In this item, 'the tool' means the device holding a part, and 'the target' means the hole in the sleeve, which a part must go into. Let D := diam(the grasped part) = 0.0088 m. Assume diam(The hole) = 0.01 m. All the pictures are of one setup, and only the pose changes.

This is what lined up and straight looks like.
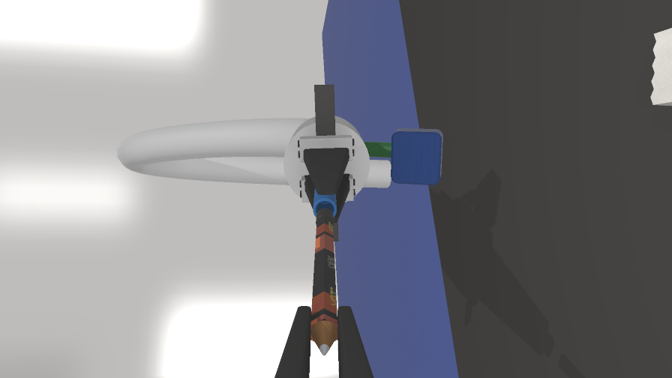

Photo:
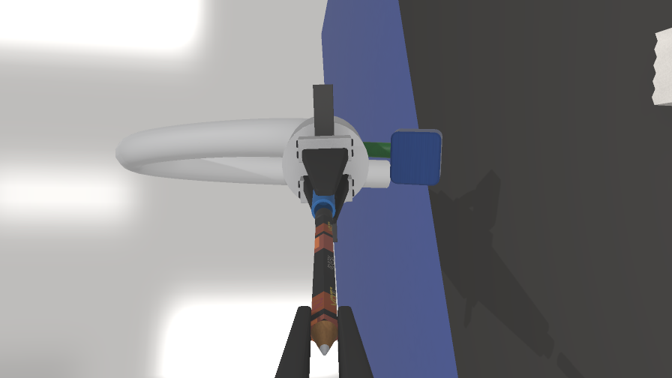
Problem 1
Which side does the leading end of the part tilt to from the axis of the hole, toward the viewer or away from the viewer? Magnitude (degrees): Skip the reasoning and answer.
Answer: 0°
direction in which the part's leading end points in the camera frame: [-0.03, -0.24, 0.97]
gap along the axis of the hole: 0.0085 m

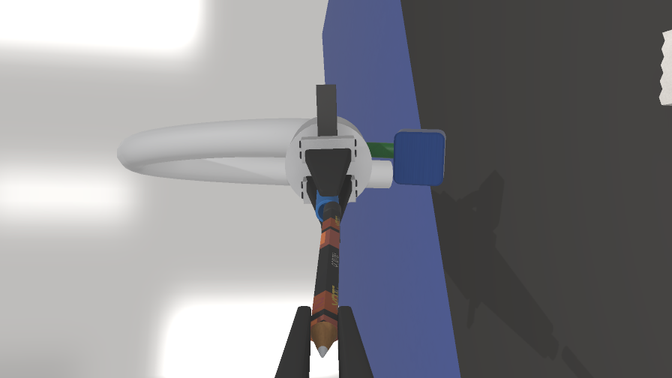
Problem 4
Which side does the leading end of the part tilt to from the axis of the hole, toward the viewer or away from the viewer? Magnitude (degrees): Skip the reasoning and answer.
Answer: toward, 2°
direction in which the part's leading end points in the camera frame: [0.01, -0.27, 0.96]
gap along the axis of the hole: 0.0067 m

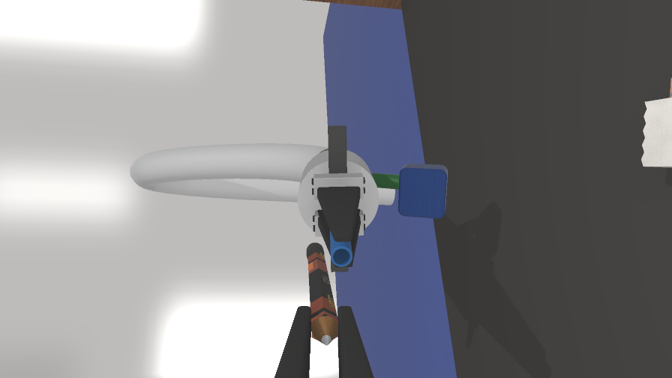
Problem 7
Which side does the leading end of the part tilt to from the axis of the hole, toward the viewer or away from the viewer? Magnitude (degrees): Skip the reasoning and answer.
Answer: away, 10°
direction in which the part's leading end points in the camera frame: [-0.07, -0.07, 1.00]
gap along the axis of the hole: 0.0281 m

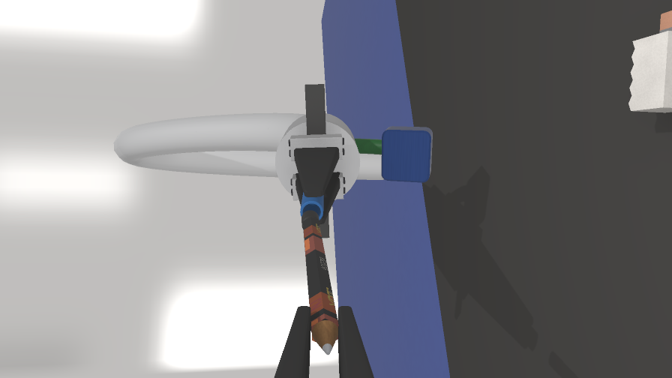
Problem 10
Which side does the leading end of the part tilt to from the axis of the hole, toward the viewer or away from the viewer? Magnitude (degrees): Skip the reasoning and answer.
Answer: away, 2°
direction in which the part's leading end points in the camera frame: [-0.09, -0.22, 0.97]
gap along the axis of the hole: 0.0183 m

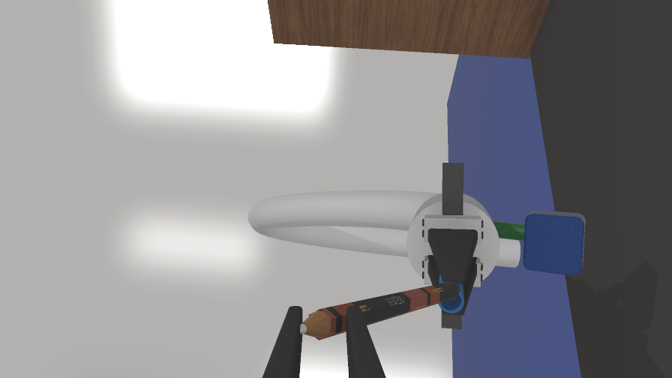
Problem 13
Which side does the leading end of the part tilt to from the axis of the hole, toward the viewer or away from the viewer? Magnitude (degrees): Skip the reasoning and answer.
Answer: away, 12°
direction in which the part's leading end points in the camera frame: [0.52, 0.09, 0.85]
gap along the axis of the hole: 0.0041 m

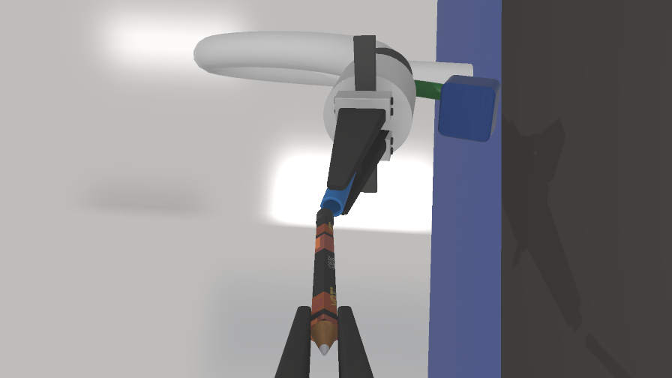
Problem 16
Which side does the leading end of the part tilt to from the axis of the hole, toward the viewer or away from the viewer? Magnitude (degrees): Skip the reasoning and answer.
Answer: away, 20°
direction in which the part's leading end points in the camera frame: [-0.02, -0.23, 0.97]
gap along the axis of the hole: 0.0135 m

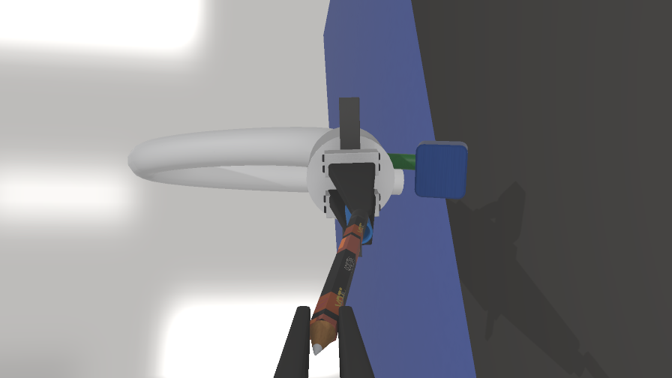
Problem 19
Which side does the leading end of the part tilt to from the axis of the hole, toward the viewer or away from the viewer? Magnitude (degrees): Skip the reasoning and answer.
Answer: away, 2°
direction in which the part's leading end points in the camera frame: [0.14, -0.23, 0.96]
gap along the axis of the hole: 0.0009 m
